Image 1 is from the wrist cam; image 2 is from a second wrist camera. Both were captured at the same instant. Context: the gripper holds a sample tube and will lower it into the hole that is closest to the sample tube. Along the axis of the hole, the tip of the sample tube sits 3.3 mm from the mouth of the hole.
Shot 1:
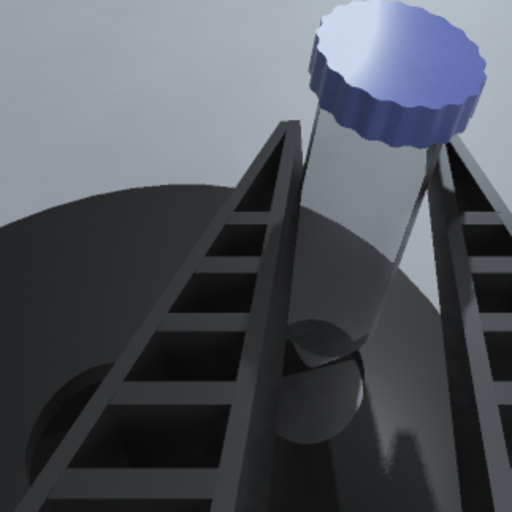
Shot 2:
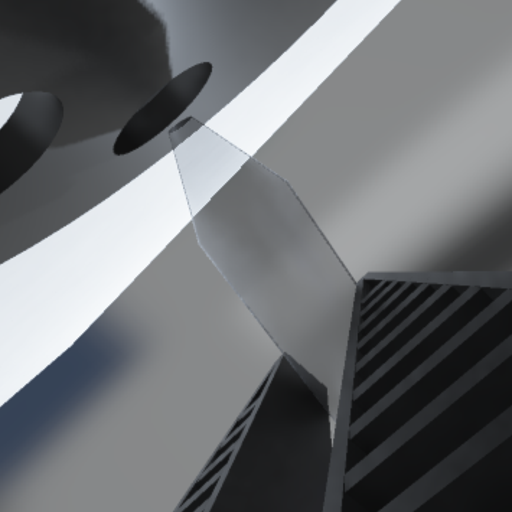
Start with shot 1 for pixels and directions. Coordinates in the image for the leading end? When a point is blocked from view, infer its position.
(312, 353)
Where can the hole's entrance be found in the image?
(310, 376)
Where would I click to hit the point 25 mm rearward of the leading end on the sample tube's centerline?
(331, 288)
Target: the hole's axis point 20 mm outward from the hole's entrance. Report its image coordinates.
(313, 324)
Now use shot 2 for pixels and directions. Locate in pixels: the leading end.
(180, 124)
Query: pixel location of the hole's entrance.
(163, 110)
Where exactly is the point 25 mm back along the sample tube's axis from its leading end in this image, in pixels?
(252, 225)
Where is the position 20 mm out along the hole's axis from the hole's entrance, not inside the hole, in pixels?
(234, 188)
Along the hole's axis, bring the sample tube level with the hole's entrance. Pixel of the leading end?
(168, 111)
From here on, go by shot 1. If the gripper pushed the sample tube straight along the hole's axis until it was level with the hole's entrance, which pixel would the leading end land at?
(312, 361)
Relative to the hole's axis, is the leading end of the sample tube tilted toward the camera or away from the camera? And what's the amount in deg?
0°
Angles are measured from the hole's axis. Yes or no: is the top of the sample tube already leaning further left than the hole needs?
no
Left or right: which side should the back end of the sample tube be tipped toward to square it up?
Left
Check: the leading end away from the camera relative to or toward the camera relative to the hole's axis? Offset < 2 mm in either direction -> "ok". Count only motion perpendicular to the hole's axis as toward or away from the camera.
away
